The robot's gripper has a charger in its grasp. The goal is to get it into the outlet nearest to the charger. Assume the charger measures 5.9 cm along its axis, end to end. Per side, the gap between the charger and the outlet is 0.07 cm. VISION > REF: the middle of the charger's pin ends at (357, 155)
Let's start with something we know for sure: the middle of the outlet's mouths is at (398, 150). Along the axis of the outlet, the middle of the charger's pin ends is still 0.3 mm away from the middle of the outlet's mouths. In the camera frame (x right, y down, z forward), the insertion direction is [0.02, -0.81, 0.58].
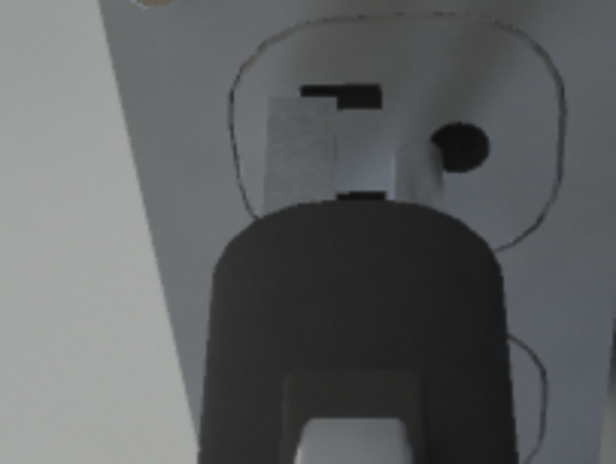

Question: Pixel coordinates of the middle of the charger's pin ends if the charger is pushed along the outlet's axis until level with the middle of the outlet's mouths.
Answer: (357, 153)

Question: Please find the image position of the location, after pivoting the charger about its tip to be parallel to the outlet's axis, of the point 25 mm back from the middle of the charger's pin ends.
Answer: (351, 341)

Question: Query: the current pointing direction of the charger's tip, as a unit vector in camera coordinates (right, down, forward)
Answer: [0.00, -0.81, 0.58]

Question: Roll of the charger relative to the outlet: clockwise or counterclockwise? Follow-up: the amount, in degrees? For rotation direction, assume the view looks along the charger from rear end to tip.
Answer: Clockwise, 3 degrees

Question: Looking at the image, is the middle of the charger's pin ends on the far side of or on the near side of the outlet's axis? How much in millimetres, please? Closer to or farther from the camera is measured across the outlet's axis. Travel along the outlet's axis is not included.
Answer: Far side, 0.5 mm

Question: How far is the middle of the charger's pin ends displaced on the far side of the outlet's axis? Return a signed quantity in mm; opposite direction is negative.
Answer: 0.5

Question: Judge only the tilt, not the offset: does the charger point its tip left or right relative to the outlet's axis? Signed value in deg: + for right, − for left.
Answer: -1

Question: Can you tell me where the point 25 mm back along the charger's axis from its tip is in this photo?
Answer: (357, 341)
